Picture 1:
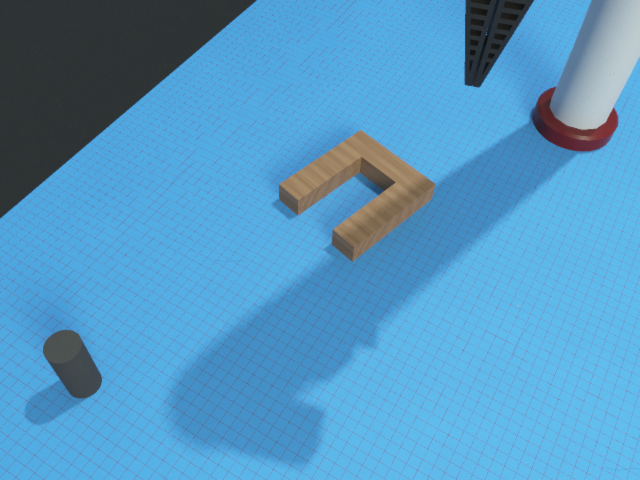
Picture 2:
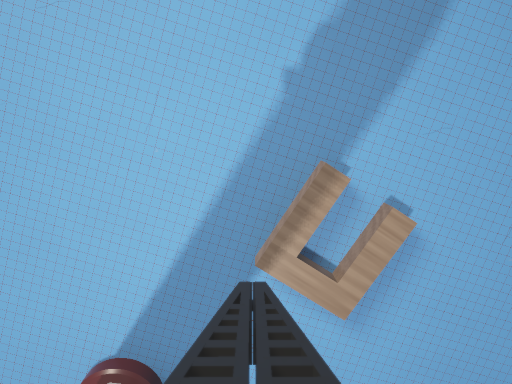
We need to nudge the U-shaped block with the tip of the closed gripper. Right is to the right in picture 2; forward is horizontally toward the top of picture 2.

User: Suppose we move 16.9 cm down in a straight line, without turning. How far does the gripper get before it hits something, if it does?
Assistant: All the way
